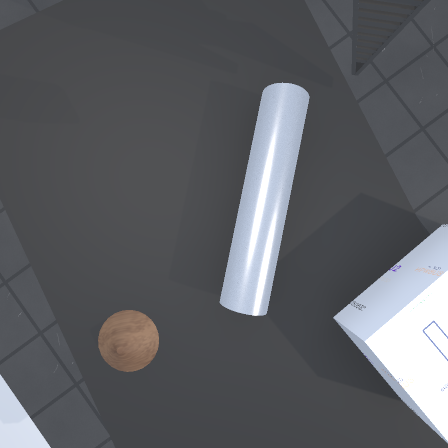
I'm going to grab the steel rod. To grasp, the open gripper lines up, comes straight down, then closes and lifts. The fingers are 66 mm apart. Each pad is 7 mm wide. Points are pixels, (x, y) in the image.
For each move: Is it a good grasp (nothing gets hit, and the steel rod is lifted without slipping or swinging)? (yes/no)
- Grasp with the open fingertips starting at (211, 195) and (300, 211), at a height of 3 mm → yes
